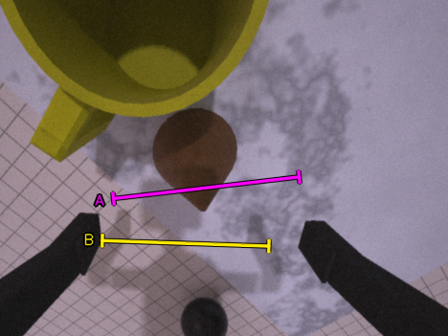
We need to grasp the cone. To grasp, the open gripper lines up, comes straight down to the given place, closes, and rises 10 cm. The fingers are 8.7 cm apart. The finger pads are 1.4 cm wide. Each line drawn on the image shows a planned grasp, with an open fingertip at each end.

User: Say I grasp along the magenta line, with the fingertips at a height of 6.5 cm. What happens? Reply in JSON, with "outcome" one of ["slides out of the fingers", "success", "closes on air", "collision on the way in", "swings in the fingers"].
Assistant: {"outcome": "success"}
